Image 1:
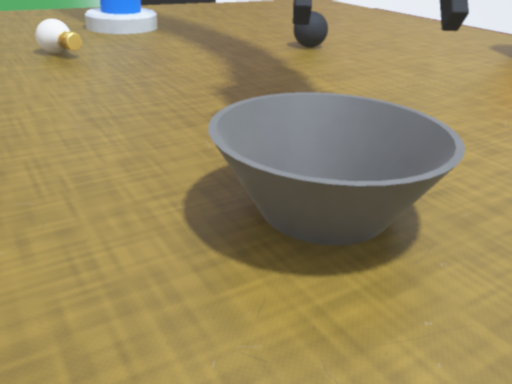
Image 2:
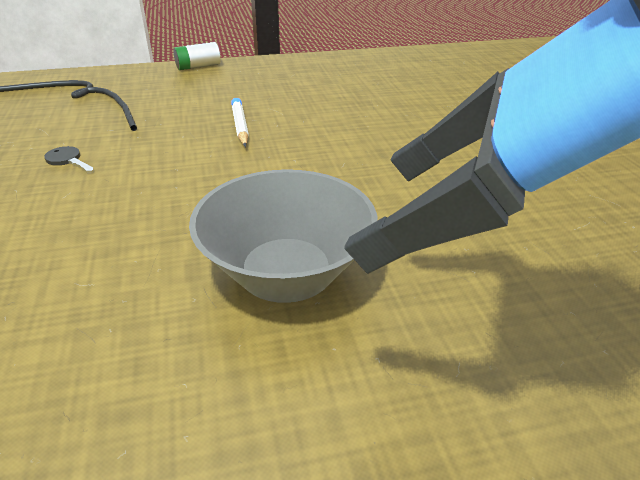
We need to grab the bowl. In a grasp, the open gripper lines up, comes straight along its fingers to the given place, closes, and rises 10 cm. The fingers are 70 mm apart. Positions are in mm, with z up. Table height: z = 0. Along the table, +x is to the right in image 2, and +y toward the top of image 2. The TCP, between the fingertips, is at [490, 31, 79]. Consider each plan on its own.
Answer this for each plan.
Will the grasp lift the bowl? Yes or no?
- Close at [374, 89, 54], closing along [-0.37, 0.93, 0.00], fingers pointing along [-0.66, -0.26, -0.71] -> No
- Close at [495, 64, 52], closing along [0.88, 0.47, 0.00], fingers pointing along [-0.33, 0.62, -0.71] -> No
